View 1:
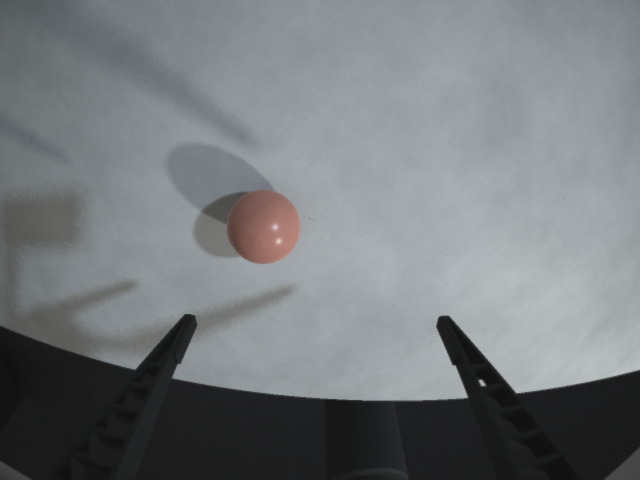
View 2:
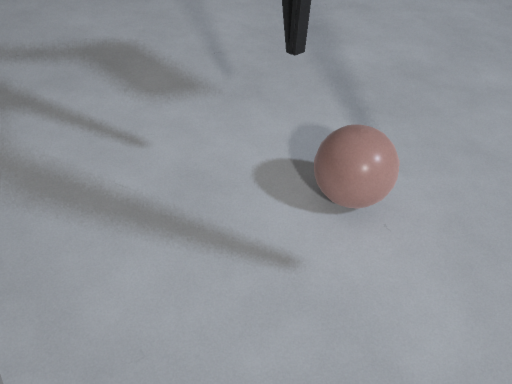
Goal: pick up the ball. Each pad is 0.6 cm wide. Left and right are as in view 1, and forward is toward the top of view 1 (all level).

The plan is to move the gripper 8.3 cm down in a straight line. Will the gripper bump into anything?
Yes.
